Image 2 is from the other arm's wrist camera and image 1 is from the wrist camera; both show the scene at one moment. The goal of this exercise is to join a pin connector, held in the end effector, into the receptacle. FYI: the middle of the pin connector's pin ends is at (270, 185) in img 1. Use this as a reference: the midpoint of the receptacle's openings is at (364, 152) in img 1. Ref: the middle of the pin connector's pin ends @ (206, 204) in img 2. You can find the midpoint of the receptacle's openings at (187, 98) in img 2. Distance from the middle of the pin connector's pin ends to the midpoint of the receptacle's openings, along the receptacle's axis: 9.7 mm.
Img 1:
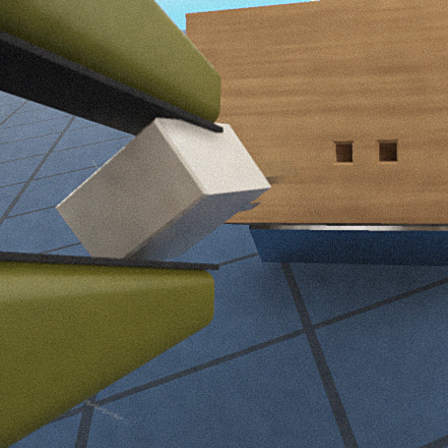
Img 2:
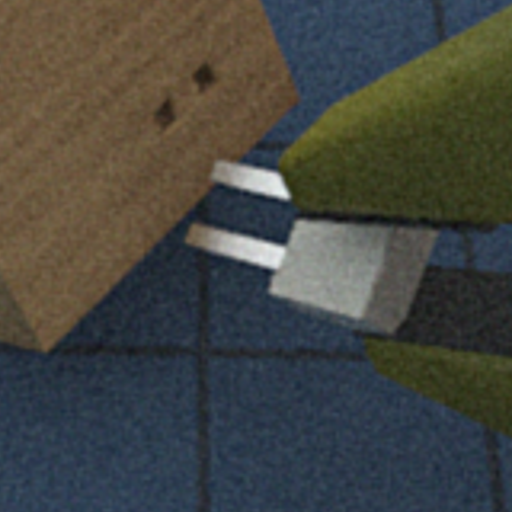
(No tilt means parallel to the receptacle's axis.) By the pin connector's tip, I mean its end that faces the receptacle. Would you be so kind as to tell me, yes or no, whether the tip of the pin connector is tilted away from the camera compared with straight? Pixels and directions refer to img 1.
Yes

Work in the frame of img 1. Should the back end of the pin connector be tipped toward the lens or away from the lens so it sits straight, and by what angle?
Away from the lens, 4.6°

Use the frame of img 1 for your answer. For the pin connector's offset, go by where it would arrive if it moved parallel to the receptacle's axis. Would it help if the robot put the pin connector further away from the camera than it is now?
No

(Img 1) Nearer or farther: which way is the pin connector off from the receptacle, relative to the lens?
Farther

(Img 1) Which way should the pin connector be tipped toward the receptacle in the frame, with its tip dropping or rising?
dropping

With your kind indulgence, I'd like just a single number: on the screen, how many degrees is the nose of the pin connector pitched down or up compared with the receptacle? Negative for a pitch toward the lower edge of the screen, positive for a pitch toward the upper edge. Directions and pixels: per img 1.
+8.6°

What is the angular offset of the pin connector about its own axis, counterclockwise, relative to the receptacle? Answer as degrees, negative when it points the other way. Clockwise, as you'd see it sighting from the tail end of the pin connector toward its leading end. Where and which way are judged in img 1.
31.7

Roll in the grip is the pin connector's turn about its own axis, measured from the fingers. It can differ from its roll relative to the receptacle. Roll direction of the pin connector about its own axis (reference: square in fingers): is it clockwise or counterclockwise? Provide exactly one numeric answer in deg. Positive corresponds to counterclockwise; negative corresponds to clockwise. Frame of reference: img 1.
32.2

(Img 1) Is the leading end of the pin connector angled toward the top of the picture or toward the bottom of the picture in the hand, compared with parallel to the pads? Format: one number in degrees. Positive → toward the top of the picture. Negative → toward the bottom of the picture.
14.4
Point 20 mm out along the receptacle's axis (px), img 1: (301, 126)
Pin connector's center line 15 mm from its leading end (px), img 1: (206, 192)
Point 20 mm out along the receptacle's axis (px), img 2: (310, 106)
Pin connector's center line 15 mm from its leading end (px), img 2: (311, 231)
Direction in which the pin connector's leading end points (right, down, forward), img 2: [-0.74, -0.26, 0.62]
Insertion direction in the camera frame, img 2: [-0.66, -0.16, 0.73]
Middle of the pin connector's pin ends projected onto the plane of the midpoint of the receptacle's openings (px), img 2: (149, 197)
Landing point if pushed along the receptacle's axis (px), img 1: (303, 191)
